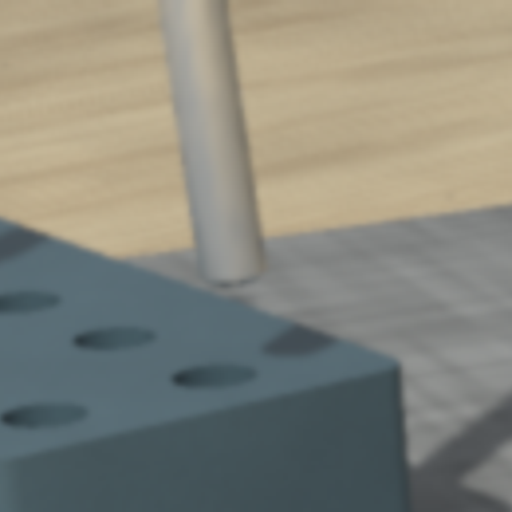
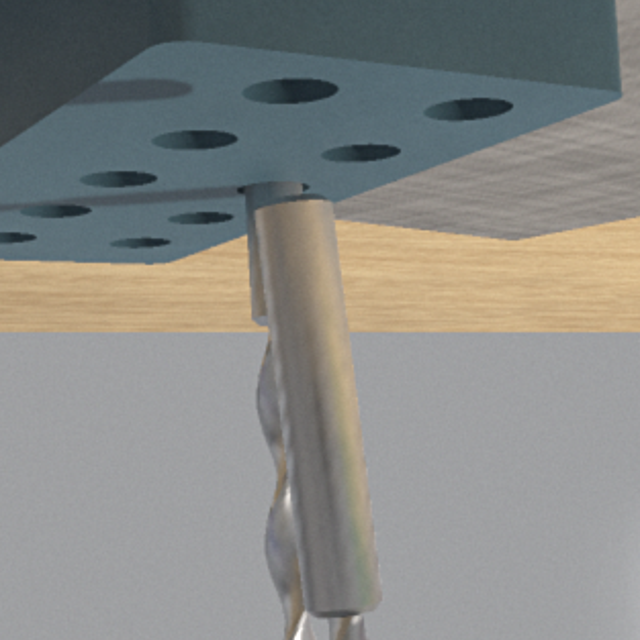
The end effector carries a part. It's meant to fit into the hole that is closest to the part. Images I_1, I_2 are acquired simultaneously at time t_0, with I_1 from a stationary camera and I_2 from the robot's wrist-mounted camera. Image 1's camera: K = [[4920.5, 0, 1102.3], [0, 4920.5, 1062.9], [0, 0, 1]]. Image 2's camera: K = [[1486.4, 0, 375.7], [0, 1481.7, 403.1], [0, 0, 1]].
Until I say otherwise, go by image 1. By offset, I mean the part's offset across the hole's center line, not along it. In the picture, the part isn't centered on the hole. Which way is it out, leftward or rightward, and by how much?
Rightward, 3.3 mm
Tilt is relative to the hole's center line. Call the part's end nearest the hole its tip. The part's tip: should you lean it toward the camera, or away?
toward
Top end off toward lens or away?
toward
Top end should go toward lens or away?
away
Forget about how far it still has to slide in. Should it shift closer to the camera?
No
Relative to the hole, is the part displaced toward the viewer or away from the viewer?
Toward the viewer
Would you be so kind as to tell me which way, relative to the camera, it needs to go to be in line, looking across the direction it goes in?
Away from the camera
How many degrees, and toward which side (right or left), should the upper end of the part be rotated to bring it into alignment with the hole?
3° to the right
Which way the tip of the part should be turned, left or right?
It should be turned to the left.
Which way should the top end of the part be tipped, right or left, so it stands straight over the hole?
It should be tipped right.
